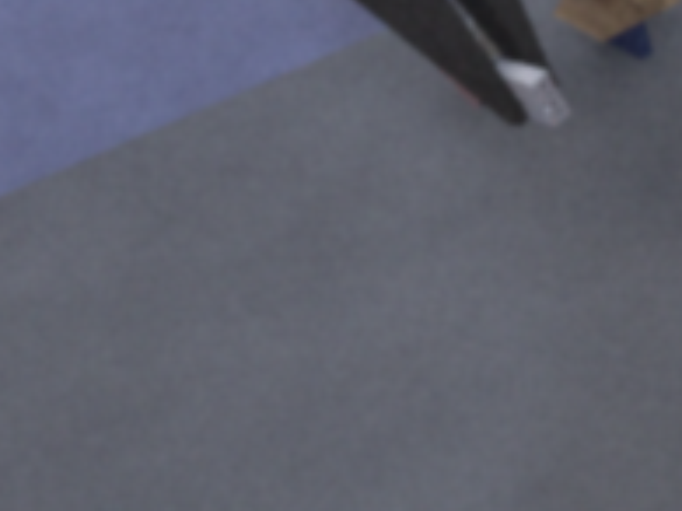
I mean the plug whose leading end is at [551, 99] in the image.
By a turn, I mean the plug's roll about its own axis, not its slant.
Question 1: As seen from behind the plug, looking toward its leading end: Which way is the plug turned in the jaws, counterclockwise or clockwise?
Clockwise
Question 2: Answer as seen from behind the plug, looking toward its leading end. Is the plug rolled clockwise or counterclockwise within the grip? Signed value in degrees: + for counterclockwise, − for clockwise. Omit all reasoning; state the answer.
-11
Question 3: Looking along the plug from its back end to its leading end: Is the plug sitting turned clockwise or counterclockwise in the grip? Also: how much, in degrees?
Clockwise, 11 degrees
